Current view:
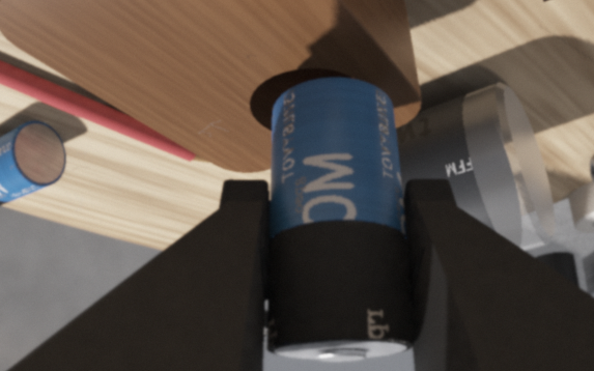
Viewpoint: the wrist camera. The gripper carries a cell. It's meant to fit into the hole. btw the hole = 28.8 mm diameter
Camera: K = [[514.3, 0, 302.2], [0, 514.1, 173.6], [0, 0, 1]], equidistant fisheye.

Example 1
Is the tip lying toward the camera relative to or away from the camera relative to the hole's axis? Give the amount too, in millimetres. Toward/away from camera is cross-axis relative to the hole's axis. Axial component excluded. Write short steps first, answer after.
Tip at (333, 113), hole at (311, 107)
Gap along the axis ≈ 6.3 mm
Pushed straight in, it lands at (332, 89)
Its miss has a component of 17.0 px toward the camera
Scale that way ≈ 2.56 px/mm
Offset = 17.0 / 2.56 = 6.6 mm
Final answer: 6.6 mm toward
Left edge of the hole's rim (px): (250, 108)
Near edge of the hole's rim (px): (309, 68)
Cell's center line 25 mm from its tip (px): (337, 221)
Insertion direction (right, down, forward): [0.00, -0.89, 0.46]
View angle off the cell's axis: 56°
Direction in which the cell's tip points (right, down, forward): [0.00, -0.89, 0.46]
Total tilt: 0°
